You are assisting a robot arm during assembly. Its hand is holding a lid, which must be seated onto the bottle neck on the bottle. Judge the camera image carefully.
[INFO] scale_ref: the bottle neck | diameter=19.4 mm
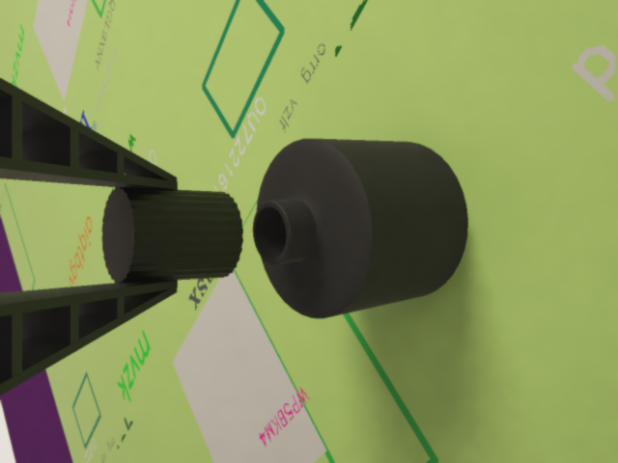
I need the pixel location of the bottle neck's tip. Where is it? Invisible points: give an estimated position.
(270, 232)

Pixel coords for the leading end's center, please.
(221, 234)

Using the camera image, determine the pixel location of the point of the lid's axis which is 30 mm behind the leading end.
(123, 235)

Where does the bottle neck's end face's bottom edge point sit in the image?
(273, 264)

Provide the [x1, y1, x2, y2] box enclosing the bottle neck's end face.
[251, 200, 289, 264]

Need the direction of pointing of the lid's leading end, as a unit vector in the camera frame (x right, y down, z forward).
[0.80, 0.00, 0.60]

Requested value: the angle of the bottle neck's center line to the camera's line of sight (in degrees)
54 deg

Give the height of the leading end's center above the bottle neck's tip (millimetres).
10 mm

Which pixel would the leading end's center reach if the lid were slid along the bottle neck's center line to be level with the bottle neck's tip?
(250, 232)

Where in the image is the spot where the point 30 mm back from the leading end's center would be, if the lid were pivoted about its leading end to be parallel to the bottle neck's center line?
(125, 243)

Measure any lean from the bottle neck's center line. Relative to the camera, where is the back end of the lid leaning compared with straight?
Away from the camera

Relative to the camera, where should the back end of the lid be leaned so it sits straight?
Toward the camera

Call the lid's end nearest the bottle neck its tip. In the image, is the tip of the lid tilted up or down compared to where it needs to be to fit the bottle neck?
down

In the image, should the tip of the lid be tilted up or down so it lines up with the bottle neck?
up

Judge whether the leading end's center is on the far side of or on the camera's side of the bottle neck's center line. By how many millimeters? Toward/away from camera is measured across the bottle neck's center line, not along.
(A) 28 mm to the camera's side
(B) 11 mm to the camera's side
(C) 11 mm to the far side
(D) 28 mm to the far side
C

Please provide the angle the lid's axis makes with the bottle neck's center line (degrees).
5 deg
